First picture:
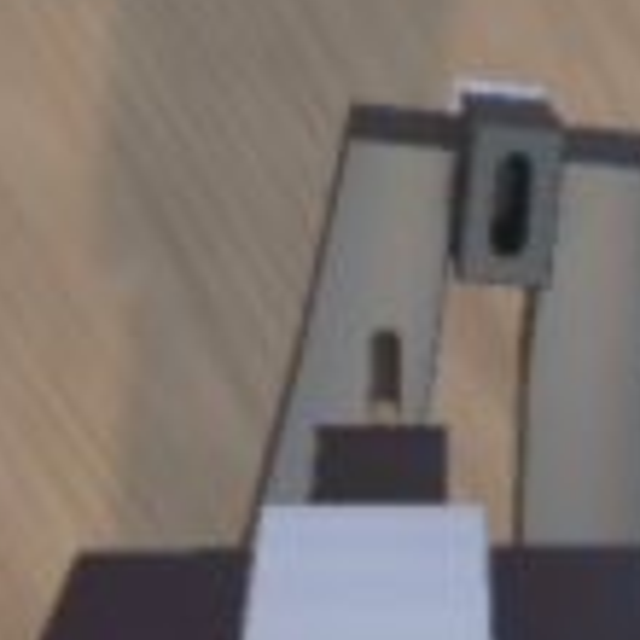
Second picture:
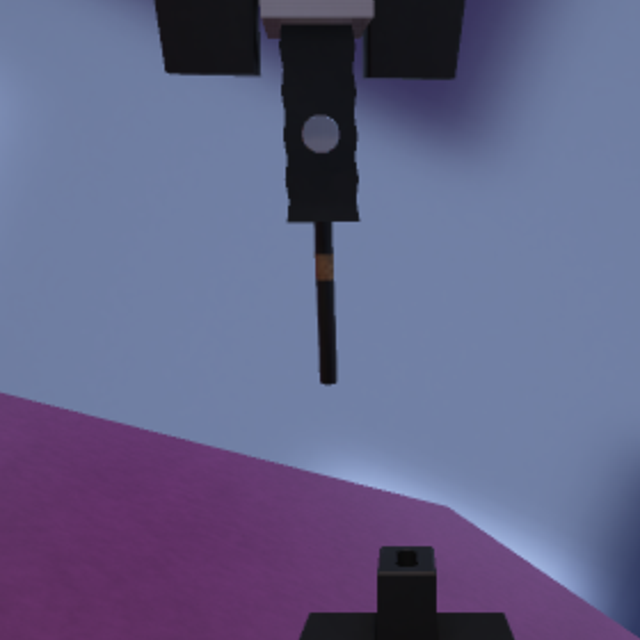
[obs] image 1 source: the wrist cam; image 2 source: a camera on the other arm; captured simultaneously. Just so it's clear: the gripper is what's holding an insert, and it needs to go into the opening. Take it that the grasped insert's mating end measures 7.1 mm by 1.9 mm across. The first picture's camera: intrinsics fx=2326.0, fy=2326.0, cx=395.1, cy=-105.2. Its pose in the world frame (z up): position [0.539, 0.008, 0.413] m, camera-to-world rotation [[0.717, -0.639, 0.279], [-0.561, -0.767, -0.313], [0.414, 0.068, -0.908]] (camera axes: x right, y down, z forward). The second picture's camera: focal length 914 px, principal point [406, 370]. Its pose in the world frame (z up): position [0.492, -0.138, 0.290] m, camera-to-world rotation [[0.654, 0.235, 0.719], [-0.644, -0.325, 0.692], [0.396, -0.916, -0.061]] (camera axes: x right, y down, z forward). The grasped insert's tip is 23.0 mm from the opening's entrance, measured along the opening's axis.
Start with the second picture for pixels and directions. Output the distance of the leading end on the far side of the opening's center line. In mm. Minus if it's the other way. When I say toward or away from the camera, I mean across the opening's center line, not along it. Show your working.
Leading end at [328, 376], opening at [406, 557]
Gap along the axis ≈ 23.0 mm
Pushed straight in, it lands at [329, 577]
Its miss has a component of 18.6 px to the near side
Scale that way ≈ 2.33 px/mm
Offset = 18.6 / 2.33 = 8.0 mm
Answer: -8.0
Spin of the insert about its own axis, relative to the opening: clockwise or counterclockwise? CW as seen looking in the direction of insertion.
Counterclockwise
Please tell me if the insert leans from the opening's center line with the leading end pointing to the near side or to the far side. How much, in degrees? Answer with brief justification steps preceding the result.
If it were straight, the insert would be seen about 86° from end-on
It's seen about 75° from end-on
Its back end leans 86 - 75 = 11° to the near side, so its leading end points to the far side
Answer: 11 deg to the far side
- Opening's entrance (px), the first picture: [511, 204]
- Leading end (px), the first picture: [385, 377]
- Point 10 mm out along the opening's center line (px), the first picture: [522, 227]
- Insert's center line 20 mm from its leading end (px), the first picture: [380, 527]
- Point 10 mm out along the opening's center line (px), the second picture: [406, 477]
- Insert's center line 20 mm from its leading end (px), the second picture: [321, 197]
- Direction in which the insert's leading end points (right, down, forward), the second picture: [0.01, 0.97, 0.25]
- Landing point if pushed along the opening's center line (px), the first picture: [380, 305]
